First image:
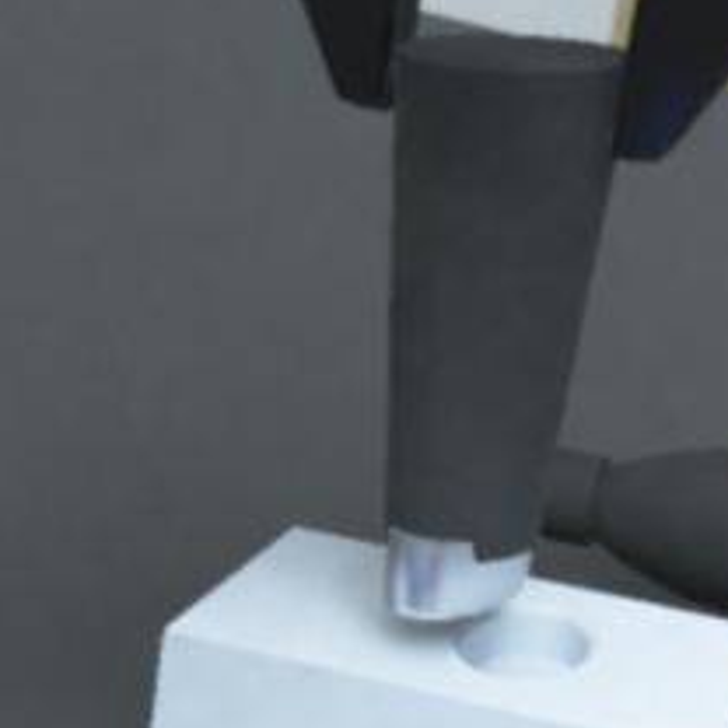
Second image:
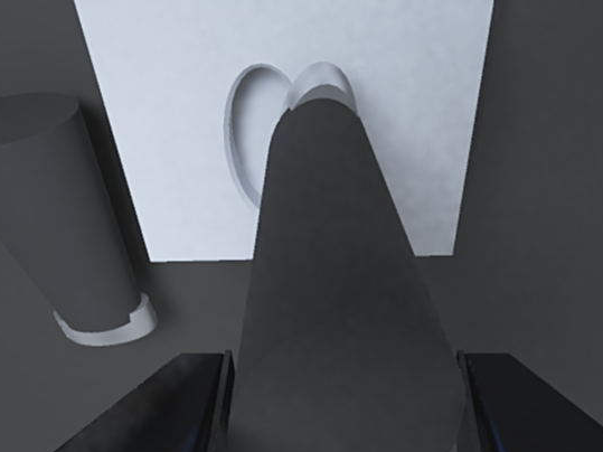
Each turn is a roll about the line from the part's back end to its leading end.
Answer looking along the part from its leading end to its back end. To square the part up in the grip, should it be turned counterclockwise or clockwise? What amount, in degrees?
8° clockwise
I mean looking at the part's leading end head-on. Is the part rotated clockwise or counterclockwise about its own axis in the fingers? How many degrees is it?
8° counterclockwise
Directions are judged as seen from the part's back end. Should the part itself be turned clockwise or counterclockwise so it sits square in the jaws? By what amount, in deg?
8° counterclockwise
